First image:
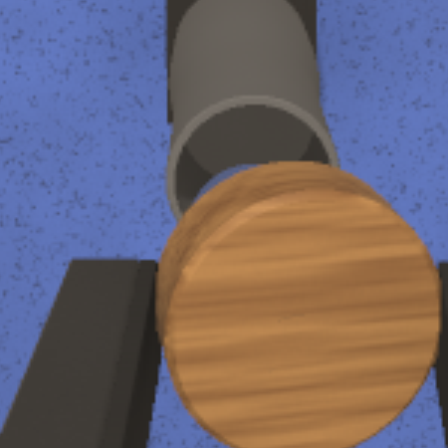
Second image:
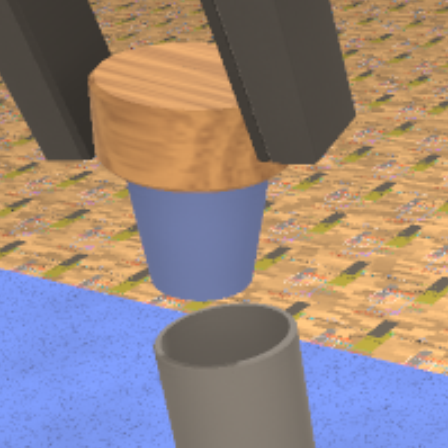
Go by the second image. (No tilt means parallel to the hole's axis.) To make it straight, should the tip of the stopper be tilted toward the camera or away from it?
The tip should be tilted 6° toward the camera.
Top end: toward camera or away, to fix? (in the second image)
away
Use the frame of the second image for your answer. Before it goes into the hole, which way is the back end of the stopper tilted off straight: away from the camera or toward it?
The back end is tilted 6° toward the camera.
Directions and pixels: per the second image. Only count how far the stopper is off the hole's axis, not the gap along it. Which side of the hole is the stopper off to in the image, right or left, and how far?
Left, 2.3 mm
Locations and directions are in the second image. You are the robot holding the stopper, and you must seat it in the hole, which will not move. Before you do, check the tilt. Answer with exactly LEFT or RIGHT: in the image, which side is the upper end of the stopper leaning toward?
RIGHT
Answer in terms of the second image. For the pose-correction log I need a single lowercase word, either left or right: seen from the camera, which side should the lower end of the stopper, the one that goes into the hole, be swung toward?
right
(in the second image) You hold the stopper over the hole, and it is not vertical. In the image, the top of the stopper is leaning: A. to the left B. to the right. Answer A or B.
B
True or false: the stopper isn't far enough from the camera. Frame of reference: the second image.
True
